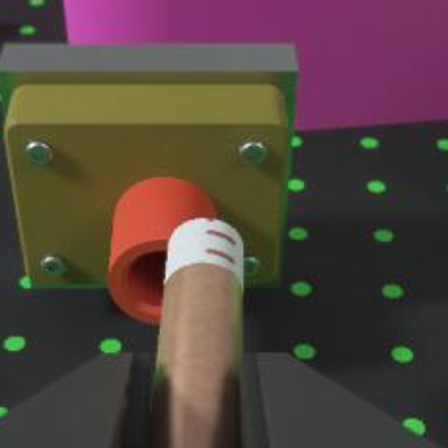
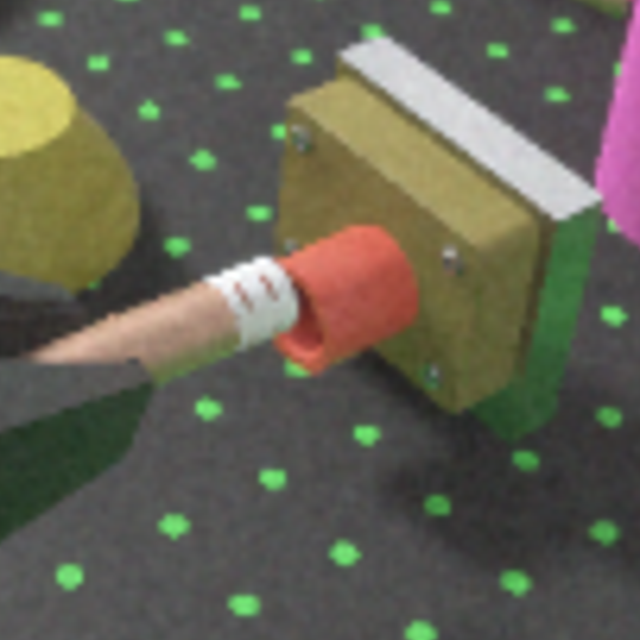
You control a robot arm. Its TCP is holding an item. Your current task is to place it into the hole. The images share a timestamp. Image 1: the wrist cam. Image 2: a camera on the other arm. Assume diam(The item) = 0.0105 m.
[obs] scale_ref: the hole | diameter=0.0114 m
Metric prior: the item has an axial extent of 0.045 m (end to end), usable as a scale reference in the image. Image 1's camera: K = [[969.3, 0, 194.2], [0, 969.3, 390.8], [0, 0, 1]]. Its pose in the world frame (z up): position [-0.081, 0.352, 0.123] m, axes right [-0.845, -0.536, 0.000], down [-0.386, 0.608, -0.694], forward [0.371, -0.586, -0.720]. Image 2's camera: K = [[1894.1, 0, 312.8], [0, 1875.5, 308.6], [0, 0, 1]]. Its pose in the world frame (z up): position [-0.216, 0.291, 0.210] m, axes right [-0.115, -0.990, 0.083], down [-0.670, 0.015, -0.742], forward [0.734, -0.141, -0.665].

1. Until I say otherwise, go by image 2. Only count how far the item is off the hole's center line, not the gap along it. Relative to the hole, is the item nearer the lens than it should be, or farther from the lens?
Nearer

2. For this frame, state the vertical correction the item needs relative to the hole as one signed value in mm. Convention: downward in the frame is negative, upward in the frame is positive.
-4 mm

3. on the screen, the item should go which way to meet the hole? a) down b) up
a

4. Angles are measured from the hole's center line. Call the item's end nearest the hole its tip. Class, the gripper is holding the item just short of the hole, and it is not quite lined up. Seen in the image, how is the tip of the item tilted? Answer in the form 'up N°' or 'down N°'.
down 2°

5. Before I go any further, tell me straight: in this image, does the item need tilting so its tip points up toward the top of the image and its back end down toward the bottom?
Yes

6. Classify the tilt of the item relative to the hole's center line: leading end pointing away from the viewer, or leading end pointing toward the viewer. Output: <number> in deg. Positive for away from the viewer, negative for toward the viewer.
-2

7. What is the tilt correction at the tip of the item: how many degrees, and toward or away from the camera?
2° away from the camera

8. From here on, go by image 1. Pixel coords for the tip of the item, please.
[206, 247]

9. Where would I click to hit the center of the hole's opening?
[163, 284]

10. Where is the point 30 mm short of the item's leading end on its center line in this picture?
[196, 403]

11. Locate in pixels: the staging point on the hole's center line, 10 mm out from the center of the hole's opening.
[161, 327]

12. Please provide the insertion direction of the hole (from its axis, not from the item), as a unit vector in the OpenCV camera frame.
[0.00, -0.72, 0.69]

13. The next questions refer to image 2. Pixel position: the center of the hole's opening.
[293, 318]

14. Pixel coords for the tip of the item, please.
[276, 293]

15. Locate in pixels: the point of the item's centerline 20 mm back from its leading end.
[153, 344]

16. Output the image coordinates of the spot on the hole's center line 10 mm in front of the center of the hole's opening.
[239, 344]

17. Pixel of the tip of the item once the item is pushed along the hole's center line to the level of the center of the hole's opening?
[331, 268]

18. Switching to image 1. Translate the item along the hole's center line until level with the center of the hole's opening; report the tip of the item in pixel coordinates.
[205, 207]
